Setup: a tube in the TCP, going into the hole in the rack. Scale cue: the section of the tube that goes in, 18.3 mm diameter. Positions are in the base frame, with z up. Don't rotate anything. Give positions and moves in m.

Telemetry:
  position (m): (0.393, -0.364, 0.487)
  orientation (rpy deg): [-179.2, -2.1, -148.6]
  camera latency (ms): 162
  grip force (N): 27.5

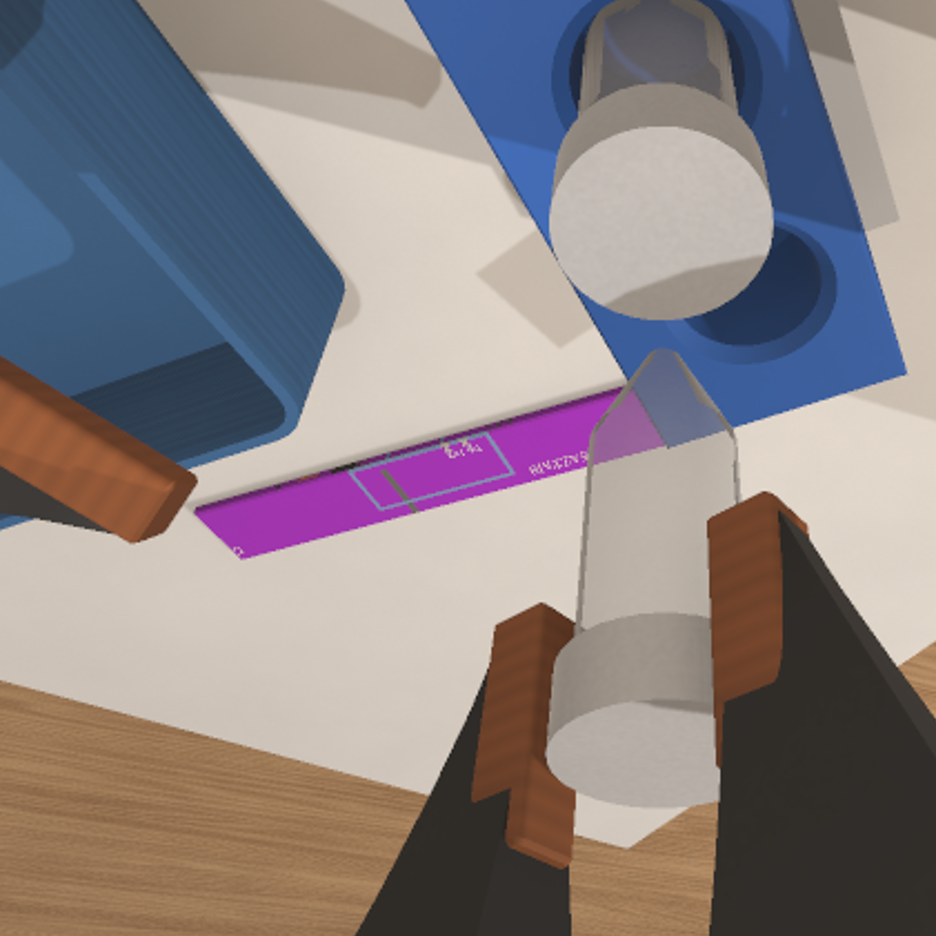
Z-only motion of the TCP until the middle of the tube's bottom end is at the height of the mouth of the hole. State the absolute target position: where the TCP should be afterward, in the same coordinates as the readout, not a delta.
(0.393, -0.364, 0.475)
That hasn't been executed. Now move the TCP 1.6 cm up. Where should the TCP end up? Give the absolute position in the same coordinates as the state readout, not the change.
(0.393, -0.364, 0.503)
